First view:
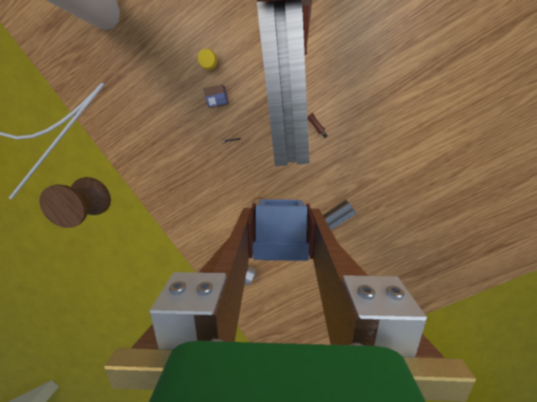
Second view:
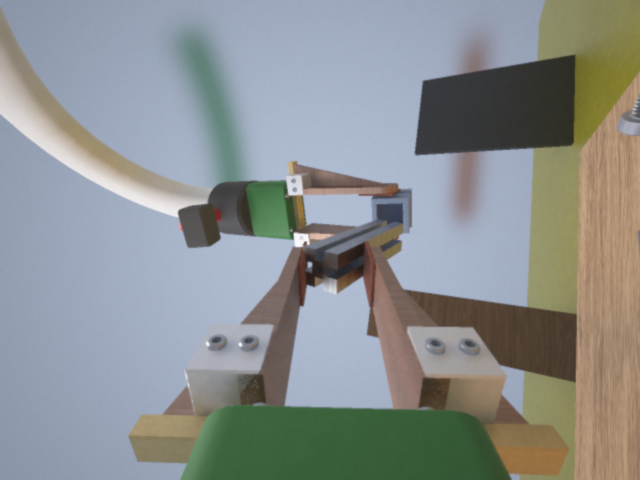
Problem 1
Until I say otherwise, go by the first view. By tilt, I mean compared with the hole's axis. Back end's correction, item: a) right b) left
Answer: a

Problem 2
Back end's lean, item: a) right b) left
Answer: b

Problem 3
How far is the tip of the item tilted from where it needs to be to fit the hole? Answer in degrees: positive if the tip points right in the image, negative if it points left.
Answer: +5.7°

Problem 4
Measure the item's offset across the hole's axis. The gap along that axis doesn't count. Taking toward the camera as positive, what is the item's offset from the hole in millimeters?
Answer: -1.8 mm

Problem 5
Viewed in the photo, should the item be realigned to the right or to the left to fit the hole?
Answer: Left

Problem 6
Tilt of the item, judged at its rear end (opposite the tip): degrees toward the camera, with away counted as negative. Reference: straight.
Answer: 17.0°
